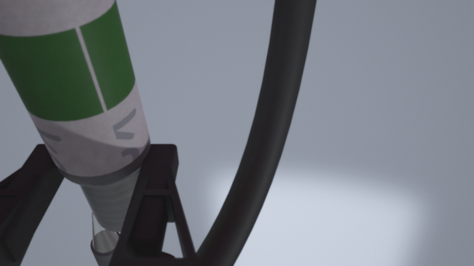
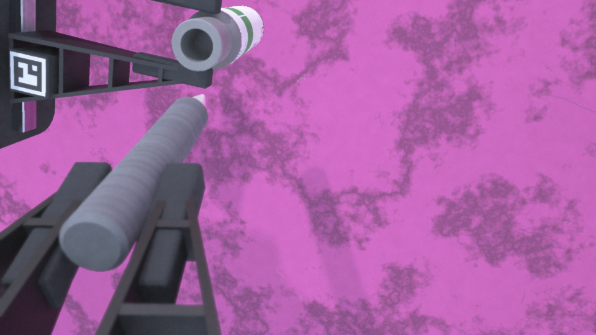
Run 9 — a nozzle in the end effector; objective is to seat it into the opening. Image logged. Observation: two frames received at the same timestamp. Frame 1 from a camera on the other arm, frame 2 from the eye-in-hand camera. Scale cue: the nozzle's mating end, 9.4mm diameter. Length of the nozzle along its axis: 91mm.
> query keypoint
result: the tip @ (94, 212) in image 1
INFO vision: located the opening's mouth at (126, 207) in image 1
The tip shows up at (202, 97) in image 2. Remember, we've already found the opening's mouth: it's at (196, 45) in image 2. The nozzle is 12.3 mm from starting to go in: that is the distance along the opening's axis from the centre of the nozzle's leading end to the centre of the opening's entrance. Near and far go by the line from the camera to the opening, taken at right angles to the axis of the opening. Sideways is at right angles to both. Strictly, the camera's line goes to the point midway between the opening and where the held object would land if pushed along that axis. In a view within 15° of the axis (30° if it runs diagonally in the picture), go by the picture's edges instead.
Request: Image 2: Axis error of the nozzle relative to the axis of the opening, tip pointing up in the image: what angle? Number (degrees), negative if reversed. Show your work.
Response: Tip at (202, 97)
50 mm back along its center line: (161, 152)
If it were straight, that would be at (154, 137)
The difference has a component of 16.8 px down in the image
At about 4.26 px/mm, that's 16.8 / 4.26 = 3.9 mm
Its tail end leans asin(3.9 / 50) = 4° that way, so its tip points up in the image
Final answer: 4
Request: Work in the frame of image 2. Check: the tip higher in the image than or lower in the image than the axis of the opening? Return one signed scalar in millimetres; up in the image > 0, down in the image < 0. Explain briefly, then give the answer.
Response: Tip at (202, 97), opening at (196, 45)
Gap along the axis ≈ 12.3 mm
Pushed straight in, it lands at (210, 90)
Its miss has a component of 45.4 px down in the image
Scale that way ≈ 2.94 px/mm
Offset = 45.4 / 2.94 = 15.4 mm
Final answer: -15.4
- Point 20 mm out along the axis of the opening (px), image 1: (139, 242)
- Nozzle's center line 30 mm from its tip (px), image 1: (111, 255)
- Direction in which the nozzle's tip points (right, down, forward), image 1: [0.06, -0.69, -0.72]
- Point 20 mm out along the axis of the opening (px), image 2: (181, 51)
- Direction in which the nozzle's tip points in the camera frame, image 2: [0.01, -0.41, 0.91]
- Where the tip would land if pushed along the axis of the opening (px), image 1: (83, 190)
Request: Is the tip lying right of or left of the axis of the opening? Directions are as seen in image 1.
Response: Left
